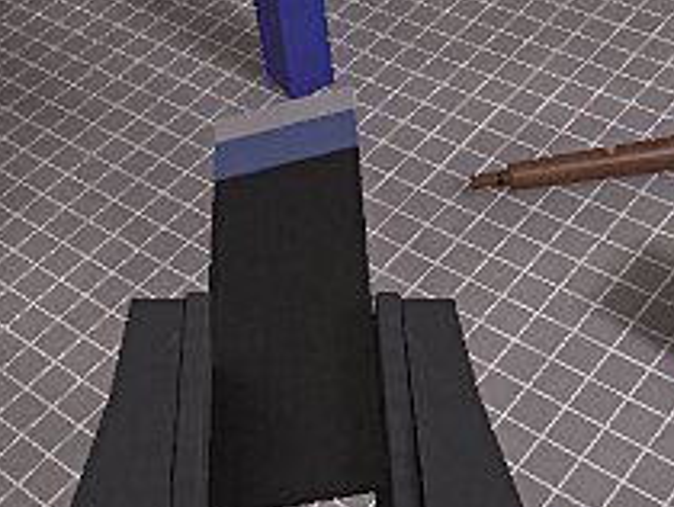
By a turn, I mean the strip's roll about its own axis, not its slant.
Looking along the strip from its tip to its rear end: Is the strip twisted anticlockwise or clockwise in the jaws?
clockwise
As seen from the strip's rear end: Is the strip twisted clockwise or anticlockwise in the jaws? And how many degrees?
anticlockwise, 18°
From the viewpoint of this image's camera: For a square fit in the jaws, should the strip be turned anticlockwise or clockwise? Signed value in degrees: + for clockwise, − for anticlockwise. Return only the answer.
18
